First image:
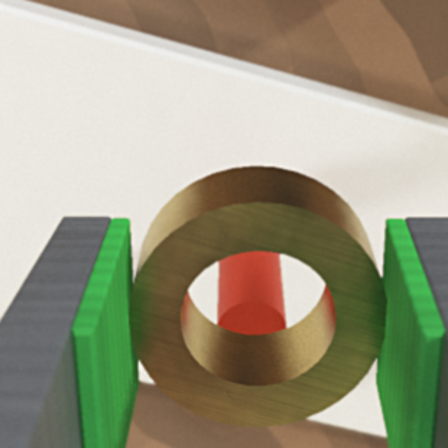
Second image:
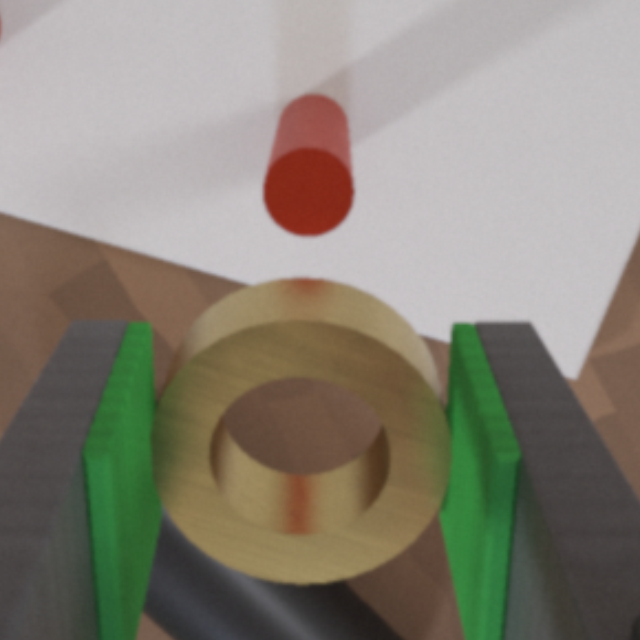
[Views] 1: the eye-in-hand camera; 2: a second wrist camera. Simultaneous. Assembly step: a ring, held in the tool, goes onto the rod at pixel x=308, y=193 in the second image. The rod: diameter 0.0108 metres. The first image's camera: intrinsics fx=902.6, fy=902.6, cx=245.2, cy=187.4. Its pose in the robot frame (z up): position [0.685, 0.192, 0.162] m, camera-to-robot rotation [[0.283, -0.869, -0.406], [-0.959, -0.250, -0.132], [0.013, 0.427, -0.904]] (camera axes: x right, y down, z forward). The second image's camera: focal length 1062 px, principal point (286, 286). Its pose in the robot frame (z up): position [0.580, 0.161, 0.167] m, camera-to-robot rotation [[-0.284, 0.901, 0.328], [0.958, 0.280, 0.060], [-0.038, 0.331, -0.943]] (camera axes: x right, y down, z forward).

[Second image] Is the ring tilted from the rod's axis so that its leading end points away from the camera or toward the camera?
toward

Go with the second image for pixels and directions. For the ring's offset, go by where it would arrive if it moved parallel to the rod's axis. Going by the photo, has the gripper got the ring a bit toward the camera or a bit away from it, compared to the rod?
A bit away from the camera, 20 mm.

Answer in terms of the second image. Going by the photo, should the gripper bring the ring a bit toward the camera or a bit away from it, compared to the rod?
A bit toward the camera, 20 mm.
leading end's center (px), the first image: (256, 274)
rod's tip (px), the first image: (251, 331)
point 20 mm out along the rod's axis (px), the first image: (254, 418)
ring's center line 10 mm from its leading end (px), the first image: (258, 314)
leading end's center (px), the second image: (302, 404)
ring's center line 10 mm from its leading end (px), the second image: (300, 451)
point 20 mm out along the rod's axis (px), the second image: (304, 243)
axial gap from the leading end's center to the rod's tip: 16 mm
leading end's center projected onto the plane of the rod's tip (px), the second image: (305, 348)
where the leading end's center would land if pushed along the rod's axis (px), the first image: (253, 217)

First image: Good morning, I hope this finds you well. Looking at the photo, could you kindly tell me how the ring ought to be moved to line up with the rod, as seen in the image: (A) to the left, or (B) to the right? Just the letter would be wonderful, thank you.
A

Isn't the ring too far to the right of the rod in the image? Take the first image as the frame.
Yes
